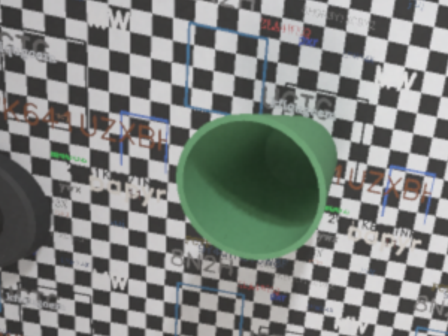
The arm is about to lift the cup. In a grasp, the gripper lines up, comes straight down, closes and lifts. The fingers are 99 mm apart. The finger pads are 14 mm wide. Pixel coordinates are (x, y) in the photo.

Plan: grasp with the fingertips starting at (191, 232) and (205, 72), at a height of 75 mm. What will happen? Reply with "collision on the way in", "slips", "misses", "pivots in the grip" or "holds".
slips
